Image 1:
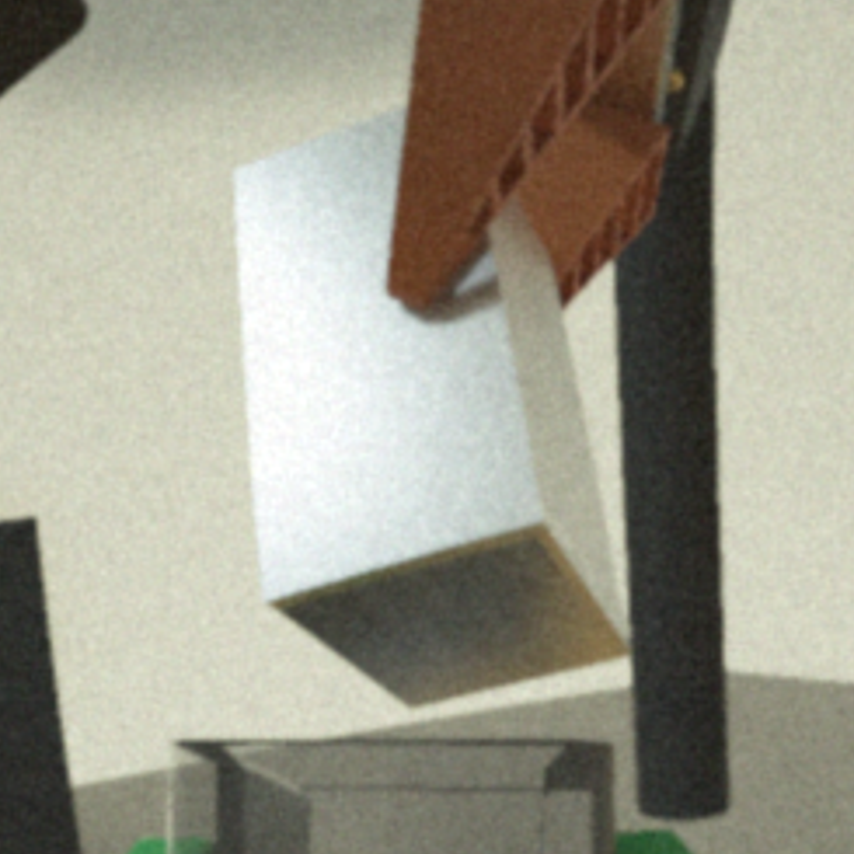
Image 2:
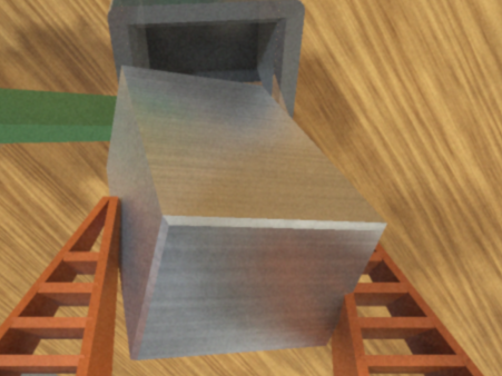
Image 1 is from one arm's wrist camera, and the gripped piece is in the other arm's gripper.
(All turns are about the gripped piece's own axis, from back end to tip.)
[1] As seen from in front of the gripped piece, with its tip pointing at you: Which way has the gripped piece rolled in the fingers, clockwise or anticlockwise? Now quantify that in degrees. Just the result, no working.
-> Anticlockwise, 14 degrees
